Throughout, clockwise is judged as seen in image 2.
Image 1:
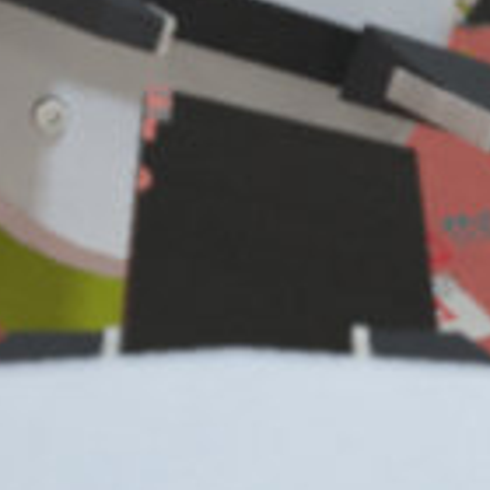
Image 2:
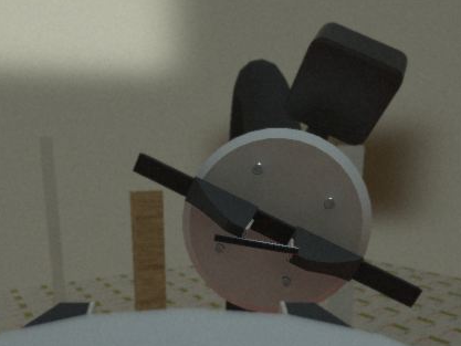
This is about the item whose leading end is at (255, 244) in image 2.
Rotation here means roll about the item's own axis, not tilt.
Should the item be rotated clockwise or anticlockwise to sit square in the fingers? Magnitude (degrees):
Clockwise, 17°
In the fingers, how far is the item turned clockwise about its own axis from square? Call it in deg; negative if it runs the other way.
-17
